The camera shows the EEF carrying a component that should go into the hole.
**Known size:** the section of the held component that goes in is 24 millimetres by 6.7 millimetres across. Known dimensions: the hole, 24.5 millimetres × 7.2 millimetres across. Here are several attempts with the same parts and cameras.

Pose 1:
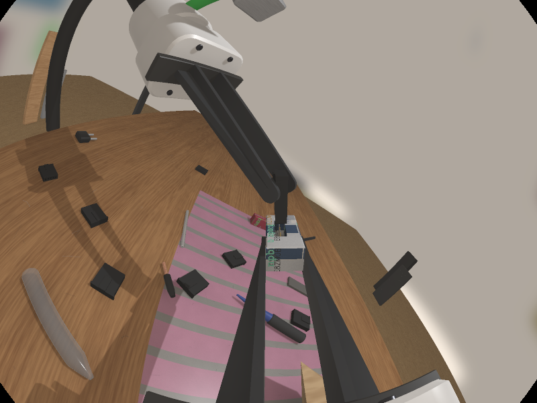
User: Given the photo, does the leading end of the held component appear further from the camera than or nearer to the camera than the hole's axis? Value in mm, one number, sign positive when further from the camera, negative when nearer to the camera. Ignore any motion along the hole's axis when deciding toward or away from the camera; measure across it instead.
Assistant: 0
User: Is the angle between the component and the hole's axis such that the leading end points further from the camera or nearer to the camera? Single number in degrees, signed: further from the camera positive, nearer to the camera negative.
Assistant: 0
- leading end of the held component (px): (280, 216)
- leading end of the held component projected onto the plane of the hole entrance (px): (279, 227)

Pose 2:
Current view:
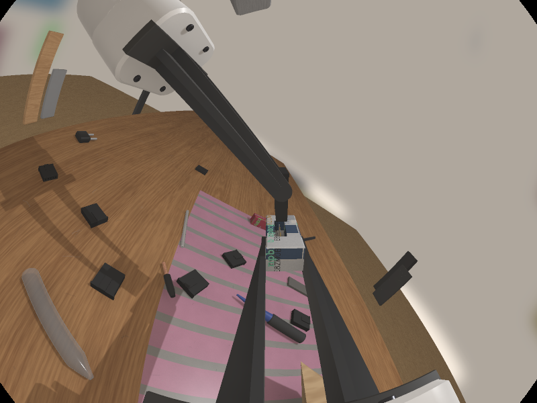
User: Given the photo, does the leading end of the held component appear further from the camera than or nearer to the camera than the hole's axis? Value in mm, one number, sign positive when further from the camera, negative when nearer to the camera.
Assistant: 0
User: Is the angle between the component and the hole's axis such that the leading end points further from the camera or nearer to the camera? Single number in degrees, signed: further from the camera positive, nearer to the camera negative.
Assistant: 0
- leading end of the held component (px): (280, 214)
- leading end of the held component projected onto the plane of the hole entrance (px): (280, 227)
